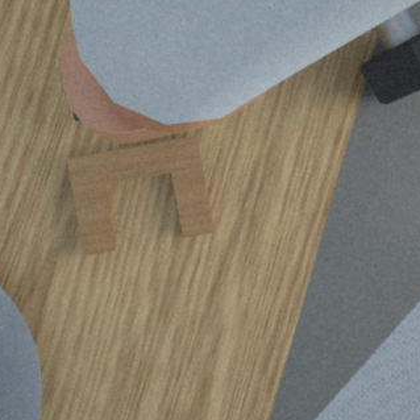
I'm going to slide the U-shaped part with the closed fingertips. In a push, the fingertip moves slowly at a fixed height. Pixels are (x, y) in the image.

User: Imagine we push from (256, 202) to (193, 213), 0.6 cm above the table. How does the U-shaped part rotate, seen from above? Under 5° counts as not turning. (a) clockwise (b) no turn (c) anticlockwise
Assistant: a
